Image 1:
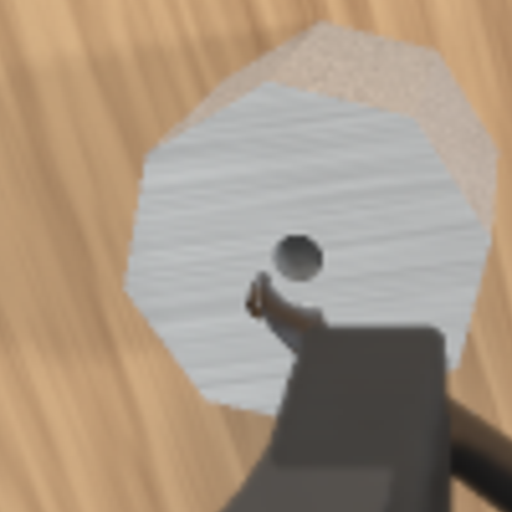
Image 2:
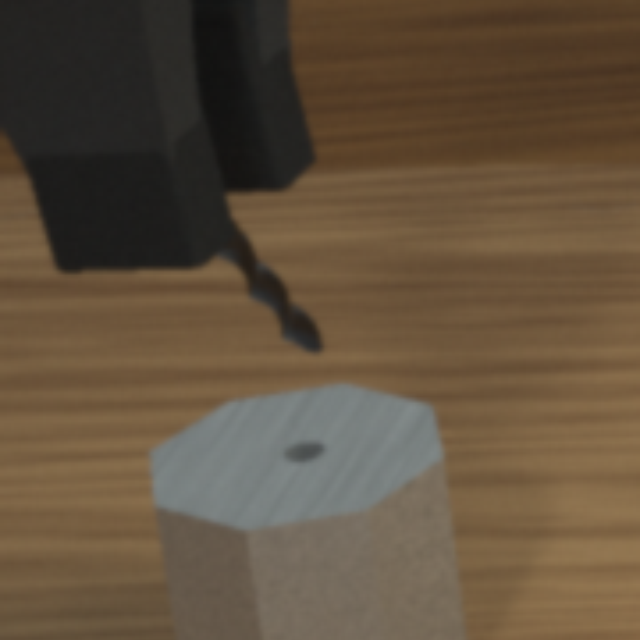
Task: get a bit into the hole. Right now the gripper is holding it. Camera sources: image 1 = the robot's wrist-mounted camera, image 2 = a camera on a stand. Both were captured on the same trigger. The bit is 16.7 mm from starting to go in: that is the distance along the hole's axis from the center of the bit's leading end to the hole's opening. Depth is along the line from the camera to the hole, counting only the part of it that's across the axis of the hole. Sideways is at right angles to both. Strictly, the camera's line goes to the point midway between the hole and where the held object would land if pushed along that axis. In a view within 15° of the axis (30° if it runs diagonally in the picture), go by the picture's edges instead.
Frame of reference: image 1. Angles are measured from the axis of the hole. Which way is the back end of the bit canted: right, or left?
It's canted right.
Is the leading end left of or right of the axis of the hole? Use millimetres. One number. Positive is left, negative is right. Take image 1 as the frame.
+1.9
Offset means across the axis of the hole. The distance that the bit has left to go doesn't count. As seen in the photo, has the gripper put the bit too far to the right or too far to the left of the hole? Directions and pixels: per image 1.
It has put it too far to the left.
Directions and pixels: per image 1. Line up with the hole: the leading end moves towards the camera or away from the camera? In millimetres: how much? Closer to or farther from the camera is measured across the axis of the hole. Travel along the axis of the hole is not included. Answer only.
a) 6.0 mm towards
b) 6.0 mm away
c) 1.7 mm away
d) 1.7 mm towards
c
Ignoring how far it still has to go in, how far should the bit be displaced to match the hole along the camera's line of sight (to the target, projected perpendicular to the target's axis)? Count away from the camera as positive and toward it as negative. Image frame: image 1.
+1.7 mm
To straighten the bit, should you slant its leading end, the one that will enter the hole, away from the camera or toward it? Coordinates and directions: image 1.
toward
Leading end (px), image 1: (258, 293)
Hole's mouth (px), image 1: (298, 258)
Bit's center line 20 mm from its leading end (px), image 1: (356, 365)
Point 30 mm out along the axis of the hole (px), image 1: (241, 376)
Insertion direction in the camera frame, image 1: [0.01, -0.34, 0.94]
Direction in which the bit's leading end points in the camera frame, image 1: [-0.55, -0.27, 0.79]
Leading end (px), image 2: (309, 344)
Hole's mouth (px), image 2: (304, 451)
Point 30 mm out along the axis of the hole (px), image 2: (276, 258)
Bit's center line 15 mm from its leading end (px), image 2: (268, 292)
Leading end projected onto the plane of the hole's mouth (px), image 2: (324, 450)
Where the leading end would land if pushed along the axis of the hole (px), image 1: (288, 237)
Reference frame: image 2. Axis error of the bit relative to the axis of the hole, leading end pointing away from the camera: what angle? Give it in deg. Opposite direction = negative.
+31
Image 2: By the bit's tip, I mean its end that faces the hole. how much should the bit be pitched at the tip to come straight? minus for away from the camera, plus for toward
+31°
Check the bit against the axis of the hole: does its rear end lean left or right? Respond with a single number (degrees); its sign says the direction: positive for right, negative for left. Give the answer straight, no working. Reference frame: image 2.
-16
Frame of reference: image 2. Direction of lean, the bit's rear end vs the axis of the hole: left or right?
Left
